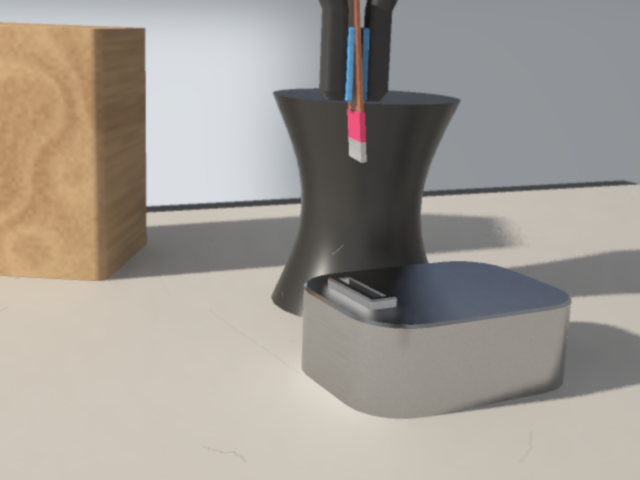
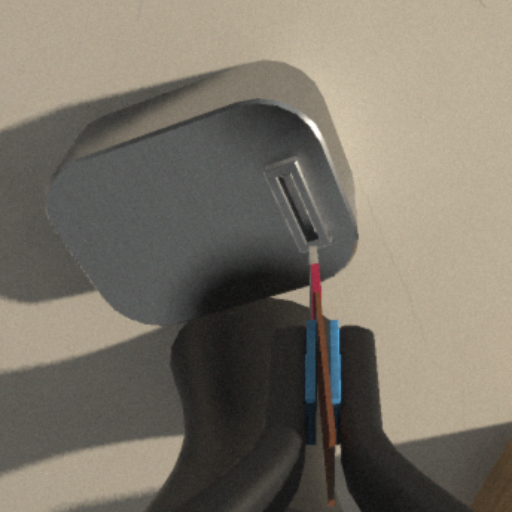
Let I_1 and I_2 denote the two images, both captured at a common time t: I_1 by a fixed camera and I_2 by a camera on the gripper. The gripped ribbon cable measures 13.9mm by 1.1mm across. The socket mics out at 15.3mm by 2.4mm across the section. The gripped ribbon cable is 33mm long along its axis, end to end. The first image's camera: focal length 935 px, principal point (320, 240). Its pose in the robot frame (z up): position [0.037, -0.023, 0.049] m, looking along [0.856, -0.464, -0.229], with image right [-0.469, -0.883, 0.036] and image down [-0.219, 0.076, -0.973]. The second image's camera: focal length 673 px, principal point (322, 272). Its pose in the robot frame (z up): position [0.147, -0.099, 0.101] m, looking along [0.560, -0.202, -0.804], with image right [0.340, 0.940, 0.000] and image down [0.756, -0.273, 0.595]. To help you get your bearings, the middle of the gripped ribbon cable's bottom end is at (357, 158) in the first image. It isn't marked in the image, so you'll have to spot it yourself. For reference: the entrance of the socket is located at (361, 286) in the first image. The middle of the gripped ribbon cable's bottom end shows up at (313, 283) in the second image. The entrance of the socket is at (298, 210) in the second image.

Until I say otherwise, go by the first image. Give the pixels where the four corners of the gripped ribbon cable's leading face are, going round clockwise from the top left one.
(349, 155), (354, 155), (366, 162), (361, 162)
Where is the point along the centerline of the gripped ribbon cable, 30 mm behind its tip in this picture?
(352, 11)
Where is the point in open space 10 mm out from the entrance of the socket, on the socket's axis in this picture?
(363, 243)
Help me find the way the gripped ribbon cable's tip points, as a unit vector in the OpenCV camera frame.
[0.04, 0.98, 0.19]
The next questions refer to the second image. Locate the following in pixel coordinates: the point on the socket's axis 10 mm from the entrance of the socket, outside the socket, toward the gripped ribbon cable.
(297, 239)
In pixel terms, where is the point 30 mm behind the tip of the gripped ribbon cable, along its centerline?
(329, 450)
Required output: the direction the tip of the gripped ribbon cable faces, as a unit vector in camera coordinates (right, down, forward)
[-0.08, -0.63, 0.77]
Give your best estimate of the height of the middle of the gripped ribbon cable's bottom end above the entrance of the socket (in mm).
29 mm
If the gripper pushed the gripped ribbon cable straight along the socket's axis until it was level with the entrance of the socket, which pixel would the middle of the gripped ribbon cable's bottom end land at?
(315, 187)
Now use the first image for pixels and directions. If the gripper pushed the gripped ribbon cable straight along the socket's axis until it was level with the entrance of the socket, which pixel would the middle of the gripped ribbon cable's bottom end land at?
(351, 293)
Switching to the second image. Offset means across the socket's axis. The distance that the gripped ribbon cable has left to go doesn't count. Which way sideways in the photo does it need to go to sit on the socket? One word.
left
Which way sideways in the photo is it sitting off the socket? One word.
right
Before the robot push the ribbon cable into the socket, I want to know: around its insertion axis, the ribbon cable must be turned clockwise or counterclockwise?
Counterclockwise
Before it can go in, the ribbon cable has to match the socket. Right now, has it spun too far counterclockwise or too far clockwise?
clockwise
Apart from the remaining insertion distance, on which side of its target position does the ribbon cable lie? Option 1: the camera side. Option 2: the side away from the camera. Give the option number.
1
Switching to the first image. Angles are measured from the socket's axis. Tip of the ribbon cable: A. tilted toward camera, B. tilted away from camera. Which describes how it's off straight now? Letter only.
A
